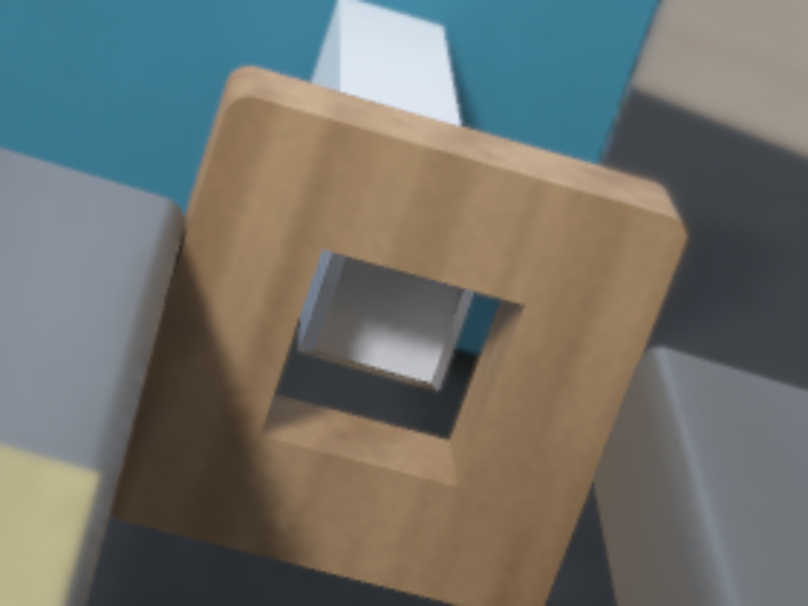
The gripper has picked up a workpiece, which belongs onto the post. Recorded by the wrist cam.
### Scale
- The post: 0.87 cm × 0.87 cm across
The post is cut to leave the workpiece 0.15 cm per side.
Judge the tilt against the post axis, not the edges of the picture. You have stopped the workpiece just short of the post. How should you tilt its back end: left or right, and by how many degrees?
Left, 2°
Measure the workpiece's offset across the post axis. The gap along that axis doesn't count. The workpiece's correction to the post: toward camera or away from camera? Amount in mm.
Toward camera, 1 mm.
